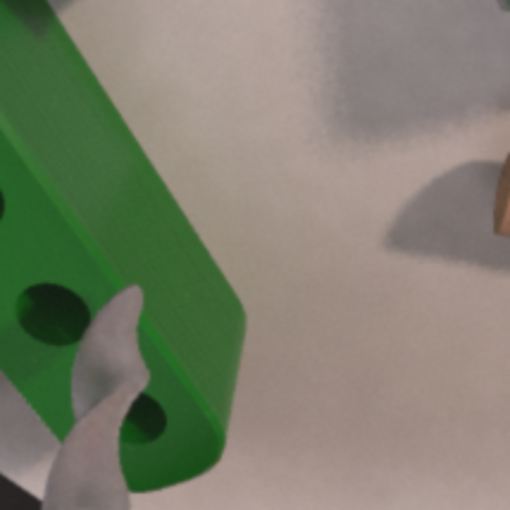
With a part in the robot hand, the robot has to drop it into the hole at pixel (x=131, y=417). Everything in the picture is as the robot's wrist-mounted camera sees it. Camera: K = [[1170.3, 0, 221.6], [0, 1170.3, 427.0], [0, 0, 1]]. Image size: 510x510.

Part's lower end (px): [122, 312]
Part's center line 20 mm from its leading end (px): [104, 411]
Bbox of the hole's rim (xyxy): [95, 389, 166, 444]
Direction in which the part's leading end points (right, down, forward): [0.03, -0.61, 0.79]
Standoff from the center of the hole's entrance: 5.7 mm
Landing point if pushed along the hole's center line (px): [131, 286]
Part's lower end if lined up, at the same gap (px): [123, 445]
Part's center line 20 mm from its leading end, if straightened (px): [88, 419]
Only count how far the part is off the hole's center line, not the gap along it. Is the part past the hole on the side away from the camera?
No
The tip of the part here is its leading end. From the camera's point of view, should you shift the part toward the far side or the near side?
The far side
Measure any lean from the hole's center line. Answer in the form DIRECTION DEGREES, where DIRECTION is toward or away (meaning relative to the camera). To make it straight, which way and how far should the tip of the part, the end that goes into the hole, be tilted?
toward 5
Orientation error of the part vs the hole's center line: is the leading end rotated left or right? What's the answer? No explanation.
Left
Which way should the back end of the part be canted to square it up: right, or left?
It should be canted left.
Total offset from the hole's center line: 21.8 mm
